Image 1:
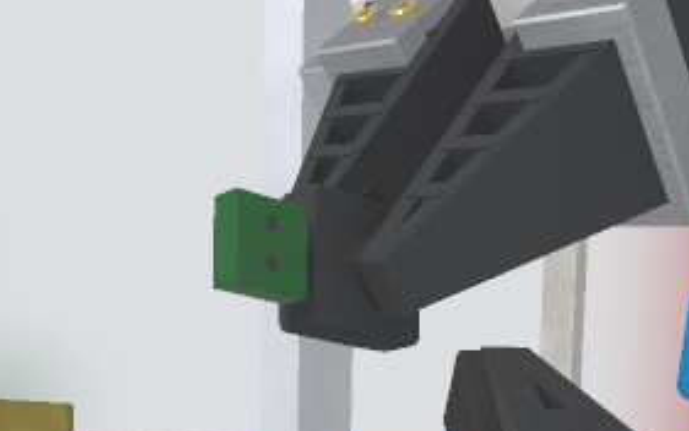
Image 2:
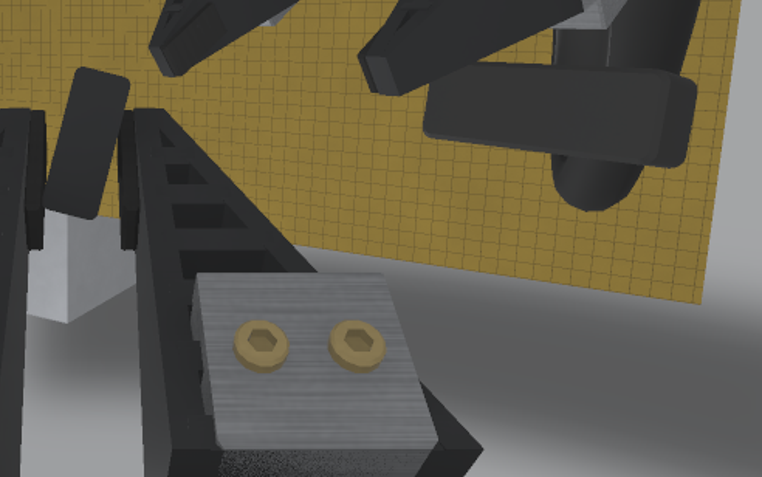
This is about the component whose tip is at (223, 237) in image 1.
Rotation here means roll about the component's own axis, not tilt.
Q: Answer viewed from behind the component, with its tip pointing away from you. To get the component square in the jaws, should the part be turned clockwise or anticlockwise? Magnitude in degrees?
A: anticlockwise, 14°
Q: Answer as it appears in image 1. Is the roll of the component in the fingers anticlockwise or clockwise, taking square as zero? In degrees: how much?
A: anticlockwise, 14°
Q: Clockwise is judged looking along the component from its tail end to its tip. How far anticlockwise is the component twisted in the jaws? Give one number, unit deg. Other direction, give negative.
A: -14
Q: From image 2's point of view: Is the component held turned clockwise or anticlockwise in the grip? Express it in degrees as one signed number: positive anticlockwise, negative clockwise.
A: -14
